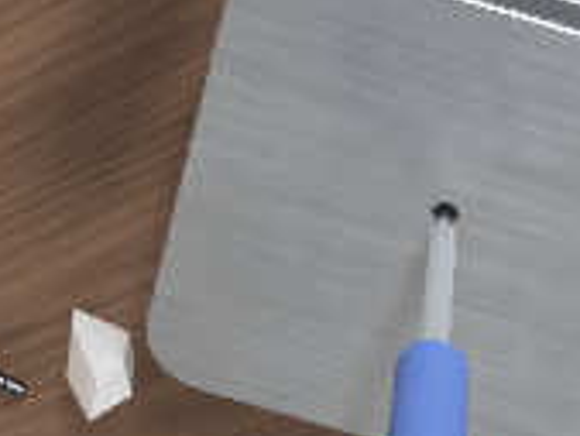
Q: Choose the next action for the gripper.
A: It's lined up and straight, so push it straight in.
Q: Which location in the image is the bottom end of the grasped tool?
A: (444, 215)
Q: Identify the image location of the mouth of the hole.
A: (444, 215)
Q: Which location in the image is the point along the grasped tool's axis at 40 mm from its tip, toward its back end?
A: (432, 377)
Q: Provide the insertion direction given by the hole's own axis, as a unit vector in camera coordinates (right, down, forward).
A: [0.09, -0.35, 0.93]
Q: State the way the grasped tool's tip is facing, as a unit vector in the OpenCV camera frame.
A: [0.09, -0.36, 0.93]
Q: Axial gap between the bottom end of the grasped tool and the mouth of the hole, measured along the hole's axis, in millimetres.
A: 0 mm
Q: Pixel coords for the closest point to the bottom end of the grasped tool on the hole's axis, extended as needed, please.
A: (444, 215)
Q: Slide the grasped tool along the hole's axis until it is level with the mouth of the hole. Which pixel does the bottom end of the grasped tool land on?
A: (444, 215)
